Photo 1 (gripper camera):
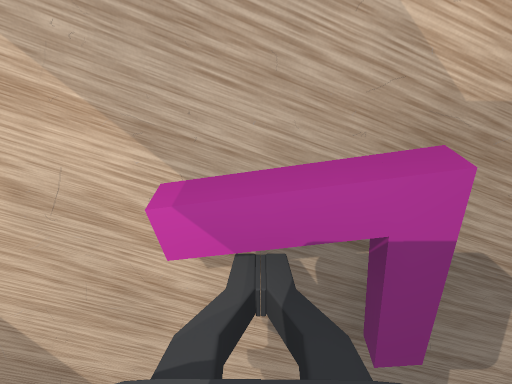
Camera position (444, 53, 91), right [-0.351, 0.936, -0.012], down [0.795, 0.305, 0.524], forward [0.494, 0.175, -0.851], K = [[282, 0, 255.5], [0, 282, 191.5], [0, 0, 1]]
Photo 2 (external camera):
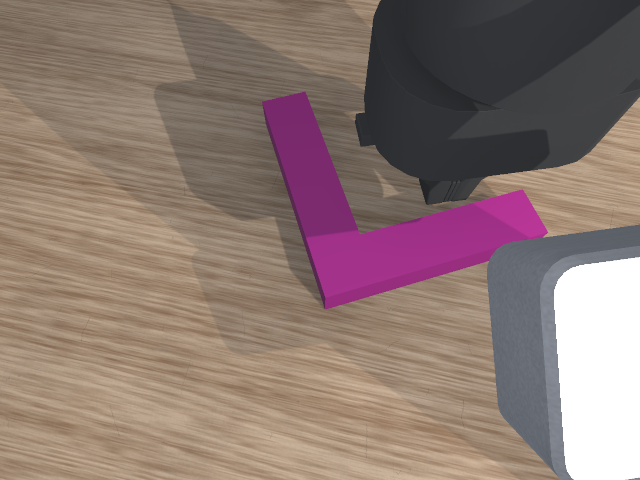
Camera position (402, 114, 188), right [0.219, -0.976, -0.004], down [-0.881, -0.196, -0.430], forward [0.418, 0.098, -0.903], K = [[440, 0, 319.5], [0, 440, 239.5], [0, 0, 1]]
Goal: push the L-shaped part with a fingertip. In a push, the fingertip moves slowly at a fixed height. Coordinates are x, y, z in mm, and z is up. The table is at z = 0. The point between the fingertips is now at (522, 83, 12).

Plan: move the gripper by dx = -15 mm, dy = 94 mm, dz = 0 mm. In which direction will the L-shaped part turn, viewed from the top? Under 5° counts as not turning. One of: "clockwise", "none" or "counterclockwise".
counterclockwise
